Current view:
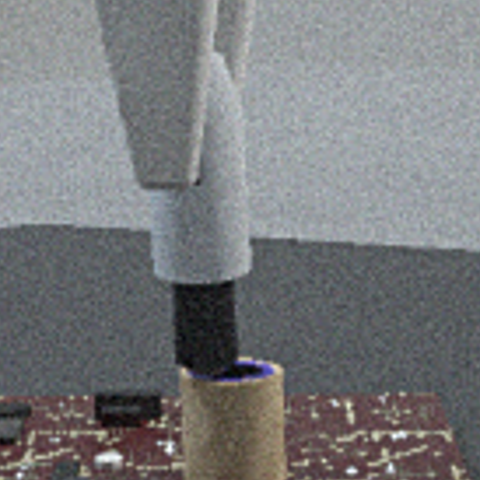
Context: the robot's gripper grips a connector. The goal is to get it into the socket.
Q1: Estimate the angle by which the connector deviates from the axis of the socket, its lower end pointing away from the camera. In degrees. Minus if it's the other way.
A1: 8

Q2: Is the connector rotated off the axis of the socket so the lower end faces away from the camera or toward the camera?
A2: away

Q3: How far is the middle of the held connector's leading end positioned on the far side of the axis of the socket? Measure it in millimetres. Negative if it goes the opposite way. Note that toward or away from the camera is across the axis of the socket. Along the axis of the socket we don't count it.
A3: -3.8

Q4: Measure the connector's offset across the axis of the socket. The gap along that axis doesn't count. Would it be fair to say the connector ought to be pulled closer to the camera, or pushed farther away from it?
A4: pushed

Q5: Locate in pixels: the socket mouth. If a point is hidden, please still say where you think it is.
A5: (231, 370)

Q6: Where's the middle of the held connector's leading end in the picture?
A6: (207, 366)

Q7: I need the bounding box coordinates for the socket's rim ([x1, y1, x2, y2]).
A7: [197, 363, 264, 378]

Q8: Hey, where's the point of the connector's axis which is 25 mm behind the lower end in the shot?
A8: (197, 189)

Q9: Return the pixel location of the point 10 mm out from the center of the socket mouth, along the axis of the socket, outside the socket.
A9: (229, 299)

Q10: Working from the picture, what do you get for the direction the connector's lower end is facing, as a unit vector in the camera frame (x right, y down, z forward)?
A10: [0.07, 0.98, 0.17]

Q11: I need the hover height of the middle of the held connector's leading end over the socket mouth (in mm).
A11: 1.5 mm

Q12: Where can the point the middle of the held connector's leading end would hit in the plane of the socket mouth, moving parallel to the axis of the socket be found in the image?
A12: (208, 377)

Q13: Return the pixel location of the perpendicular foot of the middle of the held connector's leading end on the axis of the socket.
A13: (230, 359)
